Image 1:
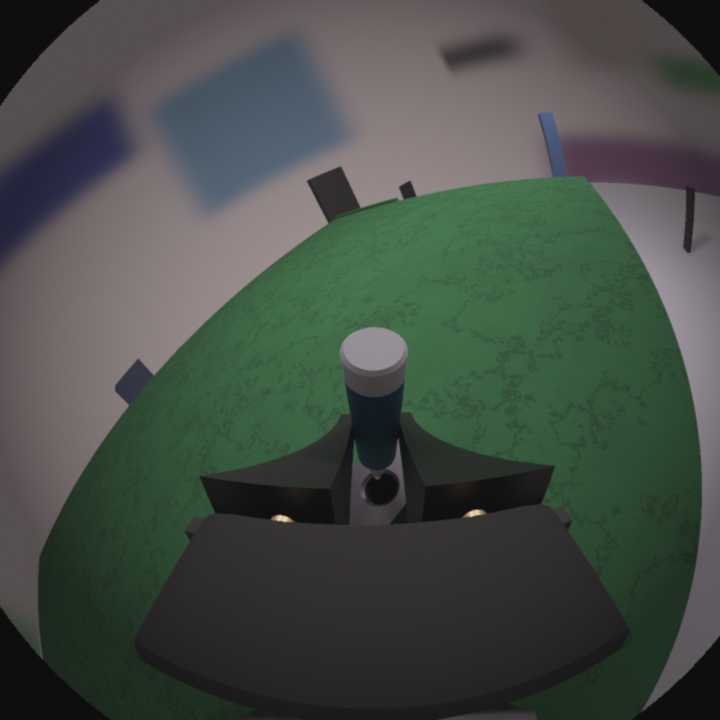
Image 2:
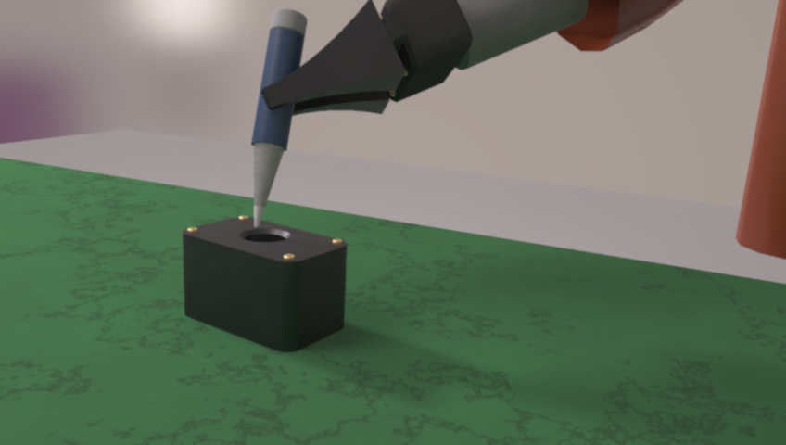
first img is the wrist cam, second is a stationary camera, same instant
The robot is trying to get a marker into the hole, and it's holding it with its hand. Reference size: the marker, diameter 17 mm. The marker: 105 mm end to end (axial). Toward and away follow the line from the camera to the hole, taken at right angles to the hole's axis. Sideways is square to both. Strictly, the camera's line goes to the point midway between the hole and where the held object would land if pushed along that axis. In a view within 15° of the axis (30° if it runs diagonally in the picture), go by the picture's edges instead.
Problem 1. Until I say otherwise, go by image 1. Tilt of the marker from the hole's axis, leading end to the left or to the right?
Left
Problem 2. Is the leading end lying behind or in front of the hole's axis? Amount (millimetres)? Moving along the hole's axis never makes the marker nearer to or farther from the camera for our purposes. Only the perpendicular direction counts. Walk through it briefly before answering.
Image 1: leading end at [377, 478], hole at [379, 487]
Image 2: leading end at [256, 227], hole at [265, 235]
Let g be the gap along the axis, d the offset away from image 1's camera, and s the offset to the right in image 1
s ≈ 2.8 mm
In image 1 it looks 4.6 mm out along the axis: 0.51 g + 0.86 d - 0.01 s = 4.6
In image 2 it looks 3.8 mm out along the axis: 0.96 g - 0.16 d + 0.22 s = 3.8
Solving: g = 3.8 mm, d = 3.1 mm
Answer: Behind, 3.1 mm
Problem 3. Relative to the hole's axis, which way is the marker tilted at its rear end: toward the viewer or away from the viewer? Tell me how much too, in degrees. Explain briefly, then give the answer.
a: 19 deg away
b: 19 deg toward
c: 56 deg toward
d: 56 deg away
Leading end at [377, 478]
50 mm back along its center line: [376, 441]
If it were straight, that would be at [334, 432]
The difference has a component of 29.0 px toward the viewer
At about 1.78 px/mm, that's 29.0 / 1.78 = 16.3 mm
Its rear end leans asin(16.3 / 50) = 19° that way, so its leading end points away from the viewer
Answer: b
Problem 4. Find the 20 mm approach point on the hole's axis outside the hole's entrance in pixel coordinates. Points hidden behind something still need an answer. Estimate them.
[365, 473]
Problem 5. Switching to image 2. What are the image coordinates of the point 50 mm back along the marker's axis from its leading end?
[272, 123]
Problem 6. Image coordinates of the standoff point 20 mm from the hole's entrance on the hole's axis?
[265, 193]
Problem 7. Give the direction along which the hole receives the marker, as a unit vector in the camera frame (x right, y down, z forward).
[-0.05, 0.97, 0.25]
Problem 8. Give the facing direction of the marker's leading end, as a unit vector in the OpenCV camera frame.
[-0.13, 0.98, -0.13]
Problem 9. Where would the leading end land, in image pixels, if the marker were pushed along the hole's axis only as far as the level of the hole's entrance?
[256, 235]
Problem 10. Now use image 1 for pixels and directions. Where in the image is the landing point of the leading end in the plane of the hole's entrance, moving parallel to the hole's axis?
[379, 480]
